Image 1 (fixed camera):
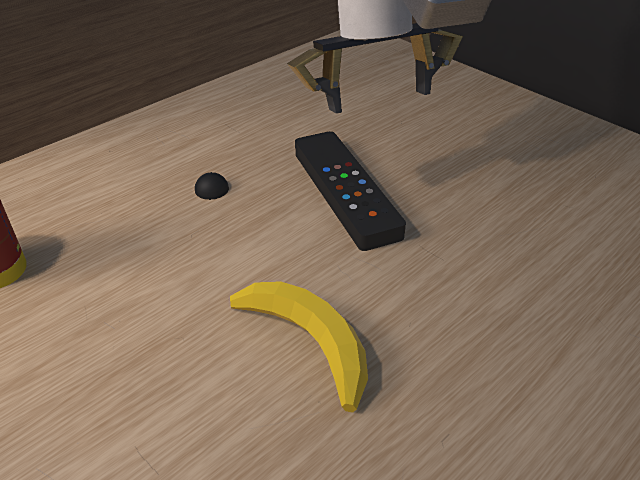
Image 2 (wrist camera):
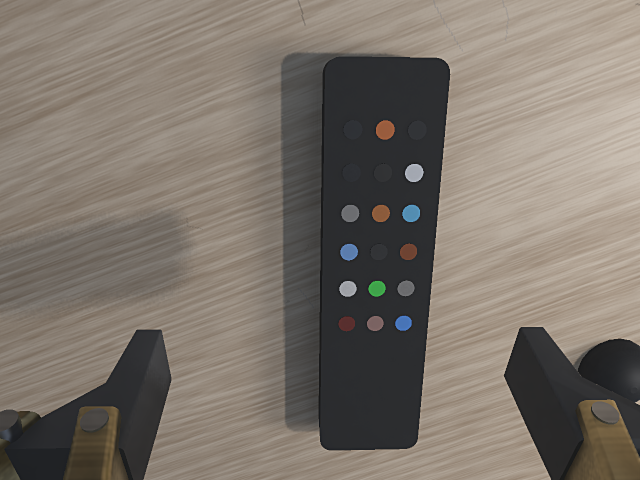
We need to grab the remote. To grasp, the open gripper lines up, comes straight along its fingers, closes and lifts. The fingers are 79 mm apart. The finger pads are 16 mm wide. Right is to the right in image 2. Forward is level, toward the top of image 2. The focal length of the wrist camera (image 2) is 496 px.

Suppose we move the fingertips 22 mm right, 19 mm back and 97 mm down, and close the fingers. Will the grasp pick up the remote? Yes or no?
Yes
